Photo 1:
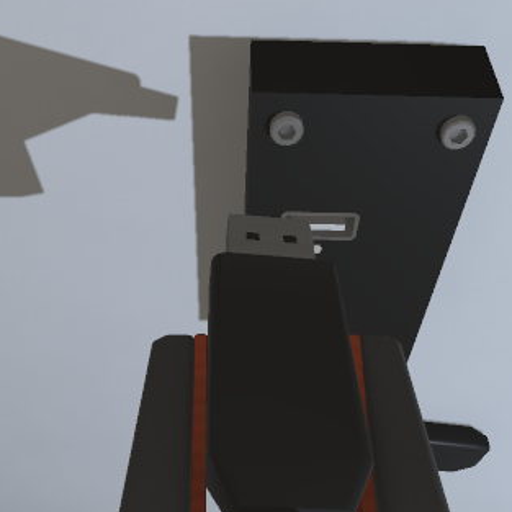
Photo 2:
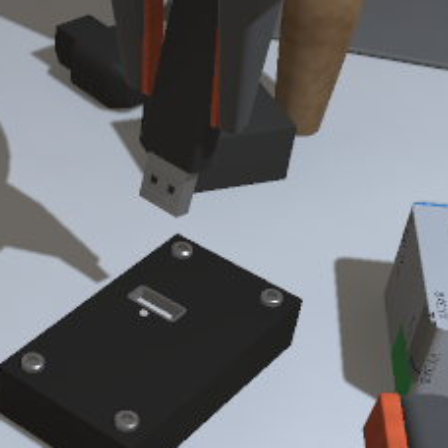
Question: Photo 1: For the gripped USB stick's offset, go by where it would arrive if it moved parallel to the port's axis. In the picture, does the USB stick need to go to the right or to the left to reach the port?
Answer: It needs to go to the right.

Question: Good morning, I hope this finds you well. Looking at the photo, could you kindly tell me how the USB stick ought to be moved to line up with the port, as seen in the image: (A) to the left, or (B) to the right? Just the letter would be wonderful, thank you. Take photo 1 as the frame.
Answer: B

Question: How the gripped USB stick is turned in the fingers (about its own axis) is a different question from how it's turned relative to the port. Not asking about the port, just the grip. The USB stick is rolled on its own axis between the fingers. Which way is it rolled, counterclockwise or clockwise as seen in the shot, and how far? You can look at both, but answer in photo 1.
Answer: Clockwise, 5.0°

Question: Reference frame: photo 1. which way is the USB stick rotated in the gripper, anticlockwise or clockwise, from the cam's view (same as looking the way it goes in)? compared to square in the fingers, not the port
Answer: clockwise

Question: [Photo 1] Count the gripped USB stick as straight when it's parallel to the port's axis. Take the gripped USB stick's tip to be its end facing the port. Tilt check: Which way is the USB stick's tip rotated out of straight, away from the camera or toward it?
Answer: The tip is rotated 9.9° away from the camera.

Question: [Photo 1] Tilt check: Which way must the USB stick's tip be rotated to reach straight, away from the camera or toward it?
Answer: The tip must be rotated 9.9° toward the camera.

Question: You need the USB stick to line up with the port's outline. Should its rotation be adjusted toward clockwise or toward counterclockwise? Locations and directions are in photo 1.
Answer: It should be adjusted toward counterclockwise.

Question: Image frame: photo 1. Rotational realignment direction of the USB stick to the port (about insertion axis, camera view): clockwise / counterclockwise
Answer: counterclockwise

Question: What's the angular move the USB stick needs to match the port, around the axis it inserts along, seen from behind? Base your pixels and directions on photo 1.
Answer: 4.8 degrees counterclockwise

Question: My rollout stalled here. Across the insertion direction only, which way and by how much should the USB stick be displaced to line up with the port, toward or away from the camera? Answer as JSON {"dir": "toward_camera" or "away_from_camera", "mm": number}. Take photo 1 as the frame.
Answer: {"dir": "away_from_camera", "mm": 15}

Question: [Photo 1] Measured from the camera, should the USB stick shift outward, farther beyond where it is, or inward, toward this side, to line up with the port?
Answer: Outward

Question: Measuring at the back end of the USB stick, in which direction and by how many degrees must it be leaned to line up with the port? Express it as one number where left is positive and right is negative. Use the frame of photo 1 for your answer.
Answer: +2.1°

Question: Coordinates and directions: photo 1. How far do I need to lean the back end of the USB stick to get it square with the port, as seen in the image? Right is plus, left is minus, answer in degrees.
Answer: -2.1°

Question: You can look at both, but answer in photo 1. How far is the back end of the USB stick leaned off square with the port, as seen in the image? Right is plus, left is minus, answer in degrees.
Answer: 2.1°
